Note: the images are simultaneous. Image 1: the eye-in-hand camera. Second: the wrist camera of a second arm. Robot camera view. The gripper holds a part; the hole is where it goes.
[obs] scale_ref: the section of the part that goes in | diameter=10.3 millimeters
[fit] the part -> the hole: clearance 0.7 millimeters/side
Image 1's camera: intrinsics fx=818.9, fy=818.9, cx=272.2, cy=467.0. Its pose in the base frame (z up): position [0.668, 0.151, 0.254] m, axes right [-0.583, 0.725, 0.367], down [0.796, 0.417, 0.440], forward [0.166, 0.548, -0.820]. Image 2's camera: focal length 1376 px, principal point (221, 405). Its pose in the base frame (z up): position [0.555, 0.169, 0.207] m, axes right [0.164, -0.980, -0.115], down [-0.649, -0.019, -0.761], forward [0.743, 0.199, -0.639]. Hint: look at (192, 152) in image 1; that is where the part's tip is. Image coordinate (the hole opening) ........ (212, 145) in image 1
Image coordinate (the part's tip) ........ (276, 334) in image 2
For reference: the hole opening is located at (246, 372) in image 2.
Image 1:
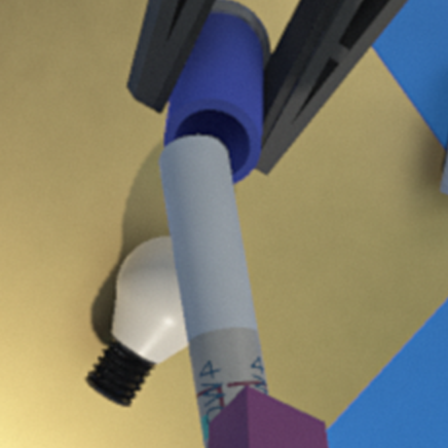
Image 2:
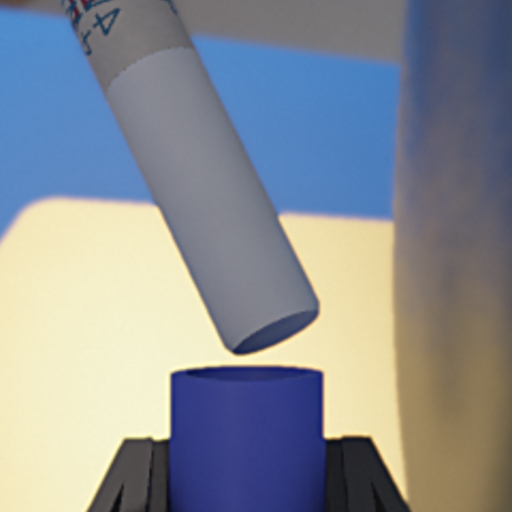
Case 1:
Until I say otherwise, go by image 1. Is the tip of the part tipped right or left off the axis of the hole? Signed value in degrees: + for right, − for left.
-14

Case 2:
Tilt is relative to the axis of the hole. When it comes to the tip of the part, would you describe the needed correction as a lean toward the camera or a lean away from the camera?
Away

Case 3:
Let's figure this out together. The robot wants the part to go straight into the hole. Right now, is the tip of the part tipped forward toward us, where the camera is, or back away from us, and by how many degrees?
Forward toward us, 29 degrees.

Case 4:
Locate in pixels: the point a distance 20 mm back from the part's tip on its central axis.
(213, 280)

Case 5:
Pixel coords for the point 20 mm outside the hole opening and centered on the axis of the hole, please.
(205, 226)

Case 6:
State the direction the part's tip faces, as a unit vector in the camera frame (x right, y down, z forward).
[-0.17, -0.98, 0.12]

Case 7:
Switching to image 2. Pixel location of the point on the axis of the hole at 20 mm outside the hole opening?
(245, 158)

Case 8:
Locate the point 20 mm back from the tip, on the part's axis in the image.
(190, 155)

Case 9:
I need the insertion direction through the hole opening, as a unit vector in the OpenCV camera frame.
[0.01, 0.99, 0.14]

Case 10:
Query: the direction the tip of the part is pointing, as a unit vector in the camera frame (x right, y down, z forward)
[0.41, 0.89, -0.21]

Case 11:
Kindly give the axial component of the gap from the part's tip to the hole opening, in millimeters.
3.6

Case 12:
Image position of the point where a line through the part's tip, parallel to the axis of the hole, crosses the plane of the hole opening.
(276, 371)

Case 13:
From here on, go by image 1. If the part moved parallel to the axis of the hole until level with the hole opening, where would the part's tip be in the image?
(193, 139)
